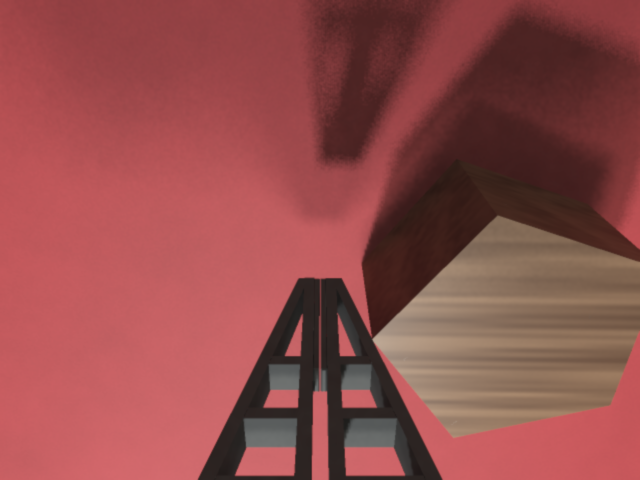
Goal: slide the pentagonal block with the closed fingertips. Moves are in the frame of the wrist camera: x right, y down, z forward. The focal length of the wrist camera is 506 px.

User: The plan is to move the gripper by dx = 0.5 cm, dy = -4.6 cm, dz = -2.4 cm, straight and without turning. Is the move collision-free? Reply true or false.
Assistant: true

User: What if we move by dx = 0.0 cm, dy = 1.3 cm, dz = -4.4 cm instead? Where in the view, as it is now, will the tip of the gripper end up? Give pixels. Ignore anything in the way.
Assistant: (320, 406)

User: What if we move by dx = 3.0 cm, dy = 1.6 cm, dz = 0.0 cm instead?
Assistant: (448, 354)

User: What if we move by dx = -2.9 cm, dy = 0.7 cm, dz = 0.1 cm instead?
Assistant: (197, 317)

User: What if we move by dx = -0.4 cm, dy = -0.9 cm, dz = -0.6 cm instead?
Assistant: (304, 247)
